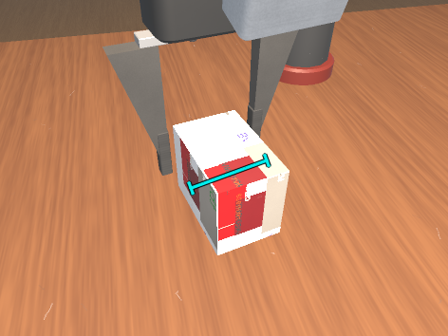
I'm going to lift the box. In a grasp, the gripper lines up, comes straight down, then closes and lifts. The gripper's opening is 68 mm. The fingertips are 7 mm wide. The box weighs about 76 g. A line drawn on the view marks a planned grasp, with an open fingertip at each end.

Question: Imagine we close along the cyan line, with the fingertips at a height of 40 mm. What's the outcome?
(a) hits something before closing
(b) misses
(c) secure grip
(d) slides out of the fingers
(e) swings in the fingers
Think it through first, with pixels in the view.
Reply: Open fingertips: (190, 188) and (266, 160)
Way in: clear.
The fingers overlap it by 25 mm from their tips.
Width at the pads: 54 mm
Once gripped, the pads press on it head-on.
Weight: about 76 g
Center of mass: (226, 179), 4 mm horizontally from the middle of where it's gripped
The pads can hold that.
Answer: c
